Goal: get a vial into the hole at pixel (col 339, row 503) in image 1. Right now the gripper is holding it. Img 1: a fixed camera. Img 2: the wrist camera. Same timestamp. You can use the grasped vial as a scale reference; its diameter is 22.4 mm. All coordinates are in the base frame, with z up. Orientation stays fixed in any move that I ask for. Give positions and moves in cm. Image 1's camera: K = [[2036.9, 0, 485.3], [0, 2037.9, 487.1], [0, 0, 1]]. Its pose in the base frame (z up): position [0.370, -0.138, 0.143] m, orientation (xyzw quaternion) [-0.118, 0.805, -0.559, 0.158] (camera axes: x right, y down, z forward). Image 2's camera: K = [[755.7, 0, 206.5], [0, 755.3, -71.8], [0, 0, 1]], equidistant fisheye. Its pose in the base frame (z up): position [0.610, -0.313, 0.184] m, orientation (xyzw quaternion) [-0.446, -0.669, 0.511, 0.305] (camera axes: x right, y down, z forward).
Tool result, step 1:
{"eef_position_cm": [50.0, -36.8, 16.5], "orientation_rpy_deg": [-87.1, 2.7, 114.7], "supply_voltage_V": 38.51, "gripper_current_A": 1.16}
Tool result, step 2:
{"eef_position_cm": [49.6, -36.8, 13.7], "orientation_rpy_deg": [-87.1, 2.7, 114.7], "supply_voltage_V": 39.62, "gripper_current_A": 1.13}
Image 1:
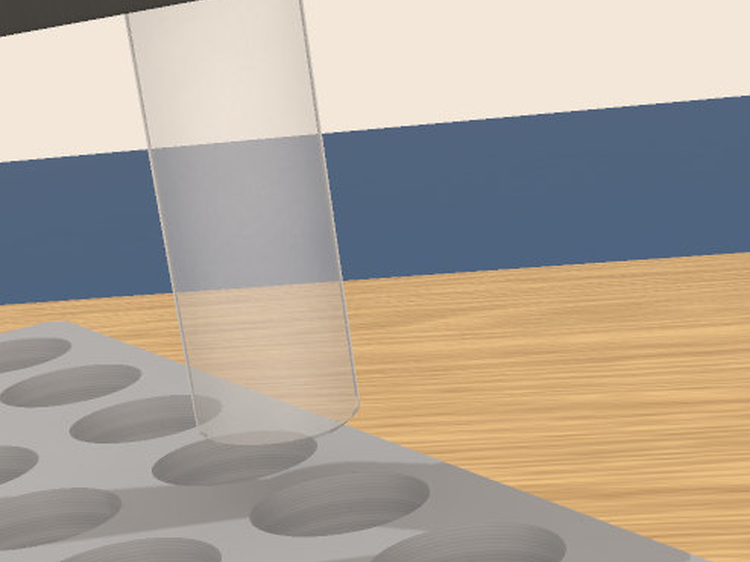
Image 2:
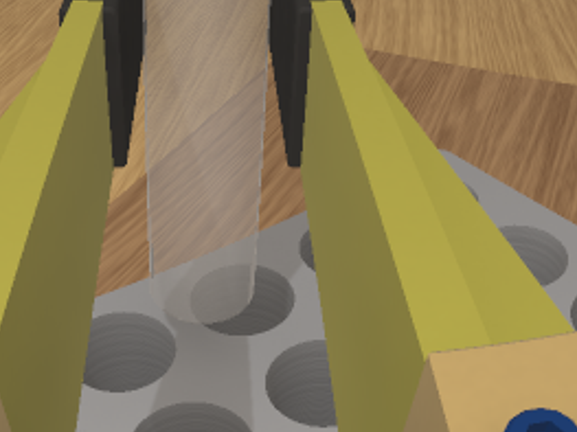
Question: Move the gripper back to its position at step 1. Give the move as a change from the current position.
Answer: [0.4, 0.0, 2.8]
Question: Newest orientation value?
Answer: [-87.1, 2.7, 114.7]
